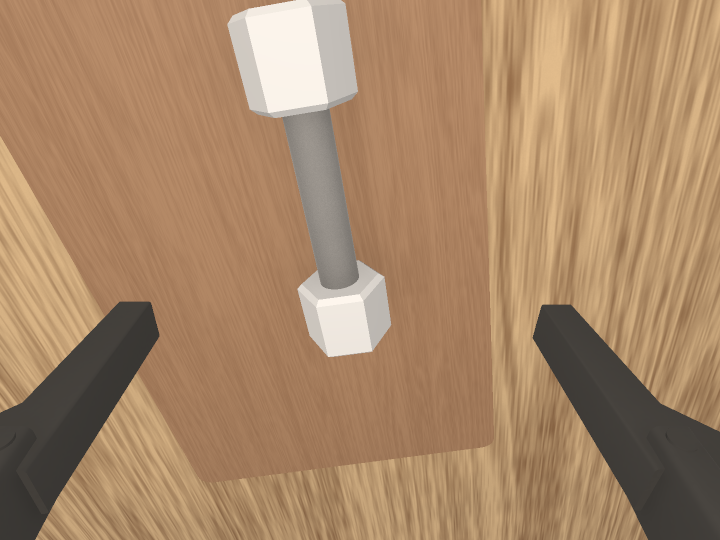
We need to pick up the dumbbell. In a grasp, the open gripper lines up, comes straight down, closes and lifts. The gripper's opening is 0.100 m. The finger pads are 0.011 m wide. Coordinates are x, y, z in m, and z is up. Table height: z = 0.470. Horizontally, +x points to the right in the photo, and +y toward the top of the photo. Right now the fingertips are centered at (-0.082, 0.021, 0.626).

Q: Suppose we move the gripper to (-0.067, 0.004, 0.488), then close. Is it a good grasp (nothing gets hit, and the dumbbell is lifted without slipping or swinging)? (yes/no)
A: yes

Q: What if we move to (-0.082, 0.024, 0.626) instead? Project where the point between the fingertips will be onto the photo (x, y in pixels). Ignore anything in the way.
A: (348, 311)

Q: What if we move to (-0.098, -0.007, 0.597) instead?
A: (304, 335)

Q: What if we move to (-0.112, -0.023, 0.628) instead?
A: (252, 441)

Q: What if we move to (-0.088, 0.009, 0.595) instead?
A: (333, 294)
